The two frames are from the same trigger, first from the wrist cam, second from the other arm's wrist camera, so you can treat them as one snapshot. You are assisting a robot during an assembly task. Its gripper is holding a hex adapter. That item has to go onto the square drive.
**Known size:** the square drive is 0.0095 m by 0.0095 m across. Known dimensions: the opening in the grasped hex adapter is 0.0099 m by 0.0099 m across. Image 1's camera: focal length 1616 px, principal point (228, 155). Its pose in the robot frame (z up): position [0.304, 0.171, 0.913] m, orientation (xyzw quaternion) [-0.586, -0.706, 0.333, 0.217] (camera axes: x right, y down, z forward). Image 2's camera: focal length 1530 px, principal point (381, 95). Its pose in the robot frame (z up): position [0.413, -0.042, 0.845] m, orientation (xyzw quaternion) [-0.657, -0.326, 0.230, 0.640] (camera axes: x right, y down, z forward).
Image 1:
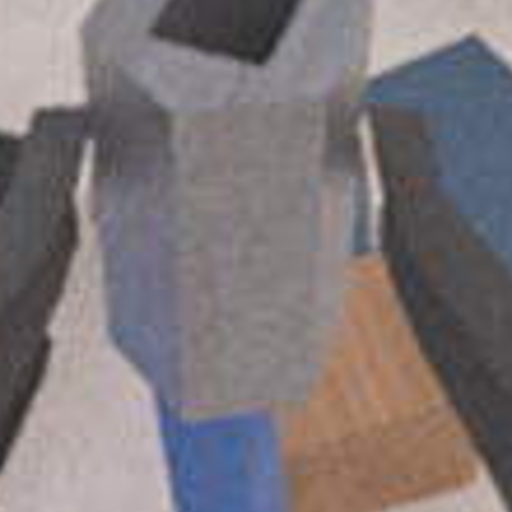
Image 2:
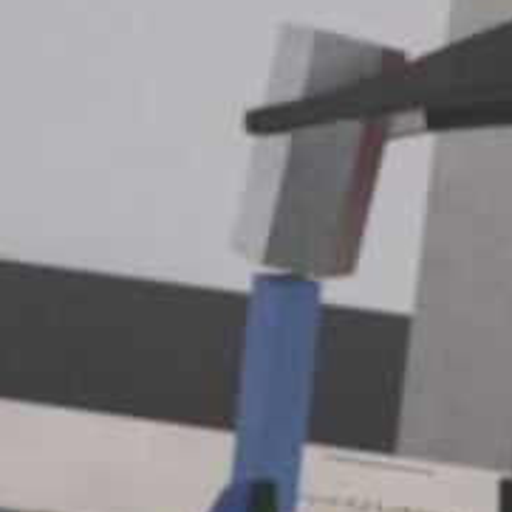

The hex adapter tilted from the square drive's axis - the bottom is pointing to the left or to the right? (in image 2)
Left
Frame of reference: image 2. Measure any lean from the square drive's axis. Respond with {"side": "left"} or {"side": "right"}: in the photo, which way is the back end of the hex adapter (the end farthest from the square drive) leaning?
{"side": "right"}
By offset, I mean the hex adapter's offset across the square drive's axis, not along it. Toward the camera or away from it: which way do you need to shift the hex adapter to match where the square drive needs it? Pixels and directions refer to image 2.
Toward
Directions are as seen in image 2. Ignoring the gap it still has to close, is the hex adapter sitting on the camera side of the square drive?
No
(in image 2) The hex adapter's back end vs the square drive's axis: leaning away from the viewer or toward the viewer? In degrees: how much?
1 degree away
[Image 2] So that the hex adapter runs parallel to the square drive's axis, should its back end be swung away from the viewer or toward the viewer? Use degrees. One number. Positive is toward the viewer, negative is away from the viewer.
1
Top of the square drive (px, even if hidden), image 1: (209, 354)
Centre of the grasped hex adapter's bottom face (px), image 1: (228, 328)
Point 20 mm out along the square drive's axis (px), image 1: (189, 212)
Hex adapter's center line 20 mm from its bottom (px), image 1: (228, 196)
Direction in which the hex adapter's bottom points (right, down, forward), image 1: [0.00, 0.66, 0.75]
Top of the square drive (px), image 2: (287, 278)
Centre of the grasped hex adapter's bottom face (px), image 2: (291, 262)
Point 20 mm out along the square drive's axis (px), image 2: (300, 169)
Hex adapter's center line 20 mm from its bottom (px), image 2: (317, 156)
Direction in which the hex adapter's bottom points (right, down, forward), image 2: [-0.23, 0.97, 0.05]
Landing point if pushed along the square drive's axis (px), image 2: (290, 276)
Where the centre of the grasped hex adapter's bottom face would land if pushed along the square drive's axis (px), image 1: (230, 345)
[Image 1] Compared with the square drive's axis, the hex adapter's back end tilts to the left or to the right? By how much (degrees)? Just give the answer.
4 degrees right
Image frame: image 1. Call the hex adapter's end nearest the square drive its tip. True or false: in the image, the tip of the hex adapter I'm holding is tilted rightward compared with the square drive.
False
